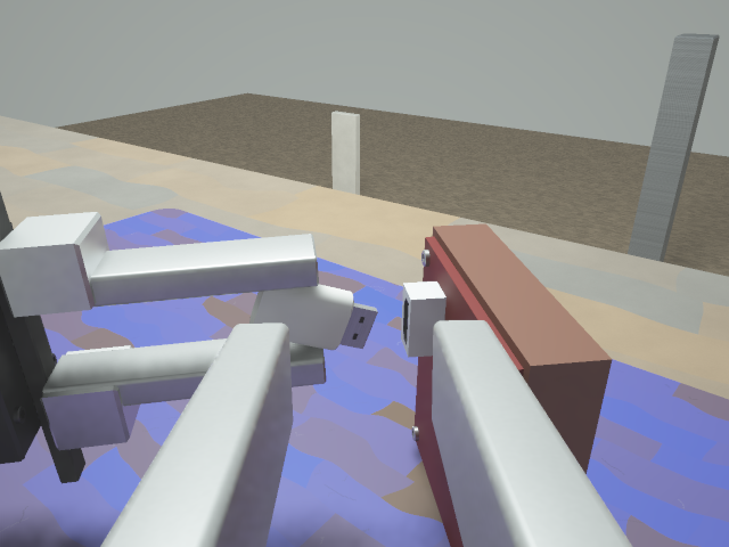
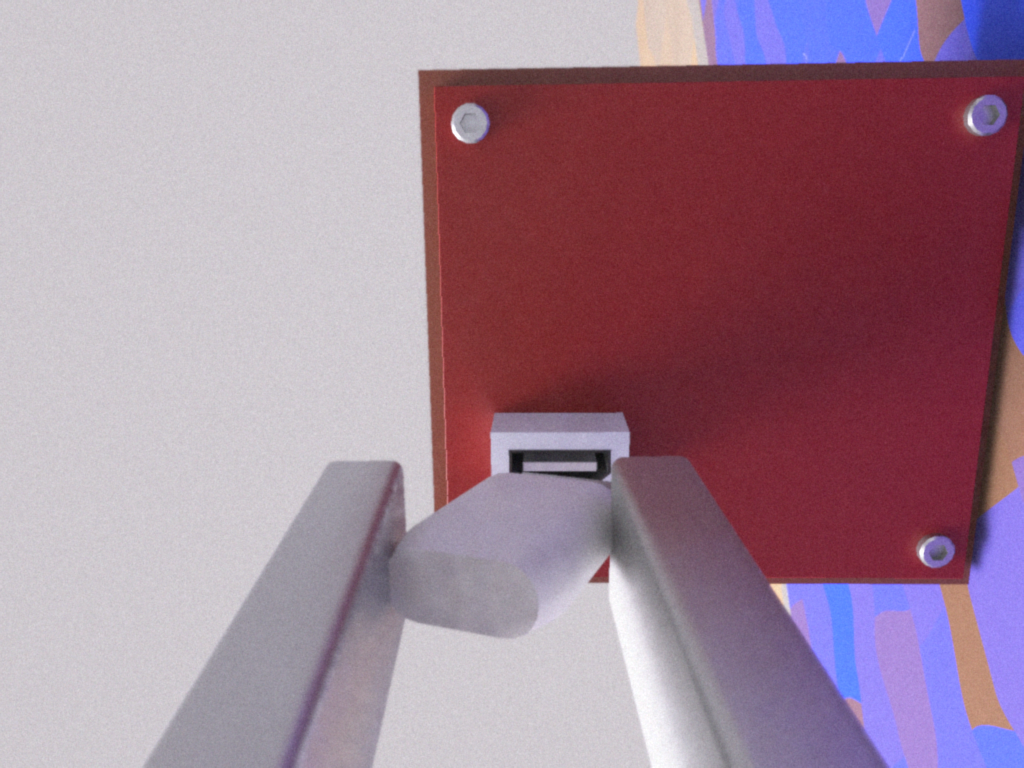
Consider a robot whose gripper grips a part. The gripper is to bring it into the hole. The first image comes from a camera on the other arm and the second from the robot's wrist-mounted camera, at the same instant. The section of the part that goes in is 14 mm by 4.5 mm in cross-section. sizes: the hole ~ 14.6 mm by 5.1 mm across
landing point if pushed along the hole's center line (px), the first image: (405,324)
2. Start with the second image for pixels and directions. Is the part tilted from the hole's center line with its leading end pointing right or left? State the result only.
right
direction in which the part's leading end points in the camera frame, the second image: [0.37, -0.16, 0.92]
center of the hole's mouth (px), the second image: (559,468)
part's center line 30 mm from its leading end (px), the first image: (278,307)
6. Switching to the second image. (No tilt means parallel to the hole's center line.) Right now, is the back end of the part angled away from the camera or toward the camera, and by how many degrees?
Toward the camera, 5.5 degrees
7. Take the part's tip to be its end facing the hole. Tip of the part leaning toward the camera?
No
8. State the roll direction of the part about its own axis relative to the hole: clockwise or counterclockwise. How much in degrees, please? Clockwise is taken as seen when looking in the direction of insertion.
0.0°
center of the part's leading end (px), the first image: (369,327)
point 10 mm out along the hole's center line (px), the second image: (561,491)
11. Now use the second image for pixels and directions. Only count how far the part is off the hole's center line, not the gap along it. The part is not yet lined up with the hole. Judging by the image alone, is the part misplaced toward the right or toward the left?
Toward the right
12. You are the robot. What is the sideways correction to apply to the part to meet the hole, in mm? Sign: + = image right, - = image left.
-1 mm
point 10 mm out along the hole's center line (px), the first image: (374,322)
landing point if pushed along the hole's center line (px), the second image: (568,464)
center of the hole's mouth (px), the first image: (405,320)
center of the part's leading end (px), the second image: (571,492)
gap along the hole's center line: 12 mm
